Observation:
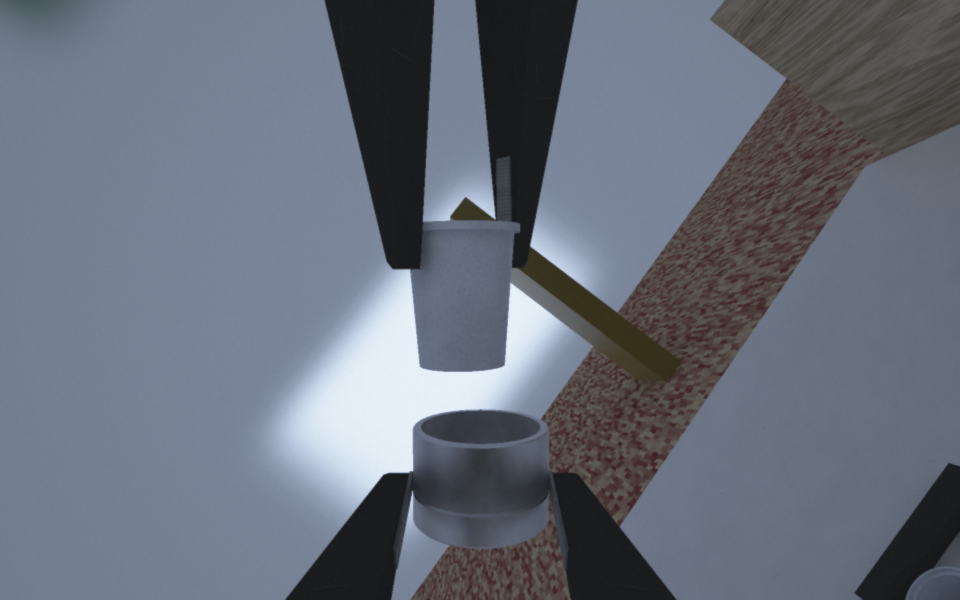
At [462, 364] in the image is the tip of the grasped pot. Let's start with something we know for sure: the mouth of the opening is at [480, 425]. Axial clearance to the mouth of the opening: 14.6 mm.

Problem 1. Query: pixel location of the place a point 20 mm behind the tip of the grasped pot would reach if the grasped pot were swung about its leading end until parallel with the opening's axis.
[462, 288]
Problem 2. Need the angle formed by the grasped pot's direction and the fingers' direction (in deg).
0.0
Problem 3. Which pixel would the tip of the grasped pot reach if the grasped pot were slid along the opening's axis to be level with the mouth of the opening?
[462, 419]
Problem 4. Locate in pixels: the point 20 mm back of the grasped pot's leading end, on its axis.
[461, 288]
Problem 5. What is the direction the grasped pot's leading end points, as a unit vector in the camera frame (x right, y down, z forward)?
[0.01, 1.00, 0.05]
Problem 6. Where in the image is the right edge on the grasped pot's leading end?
[504, 364]
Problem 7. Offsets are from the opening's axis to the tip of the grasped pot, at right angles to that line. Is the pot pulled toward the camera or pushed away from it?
pushed
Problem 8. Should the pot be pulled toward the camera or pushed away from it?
pulled
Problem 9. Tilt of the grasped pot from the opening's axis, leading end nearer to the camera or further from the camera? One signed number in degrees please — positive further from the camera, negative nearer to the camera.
-0.7
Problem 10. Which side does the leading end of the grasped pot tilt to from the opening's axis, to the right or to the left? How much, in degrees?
0.7 degrees right
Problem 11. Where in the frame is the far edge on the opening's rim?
[480, 410]
